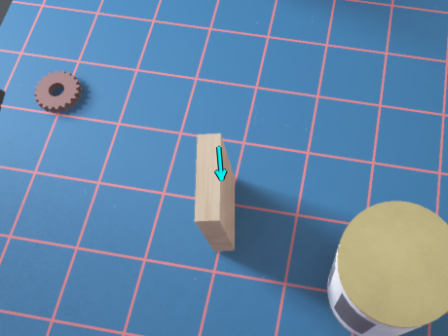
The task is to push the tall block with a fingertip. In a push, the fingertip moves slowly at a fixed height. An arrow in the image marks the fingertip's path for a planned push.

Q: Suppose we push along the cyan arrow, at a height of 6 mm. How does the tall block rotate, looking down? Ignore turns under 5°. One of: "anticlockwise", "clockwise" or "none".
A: none
